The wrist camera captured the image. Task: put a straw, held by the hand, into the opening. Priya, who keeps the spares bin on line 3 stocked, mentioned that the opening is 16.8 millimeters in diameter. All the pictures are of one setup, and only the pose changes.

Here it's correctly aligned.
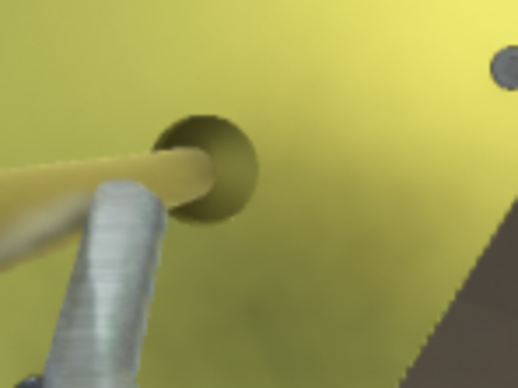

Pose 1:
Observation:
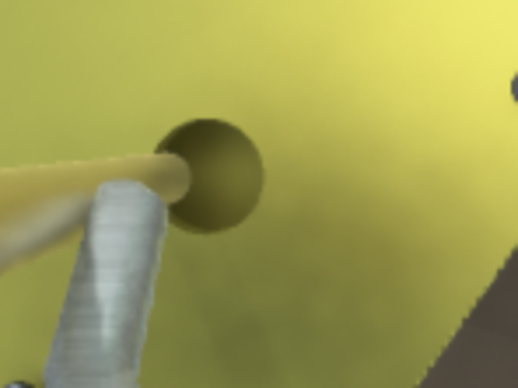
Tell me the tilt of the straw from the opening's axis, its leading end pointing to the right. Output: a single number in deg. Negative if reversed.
-3

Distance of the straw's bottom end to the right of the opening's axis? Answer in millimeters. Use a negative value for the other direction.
-5.1

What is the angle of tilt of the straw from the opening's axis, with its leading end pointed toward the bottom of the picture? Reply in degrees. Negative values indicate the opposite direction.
1

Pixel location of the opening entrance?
x=205, y=176

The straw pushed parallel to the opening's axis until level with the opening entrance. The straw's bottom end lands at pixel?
x=170, y=177

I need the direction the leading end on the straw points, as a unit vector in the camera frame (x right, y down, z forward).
[-0.05, 0.07, 1.00]
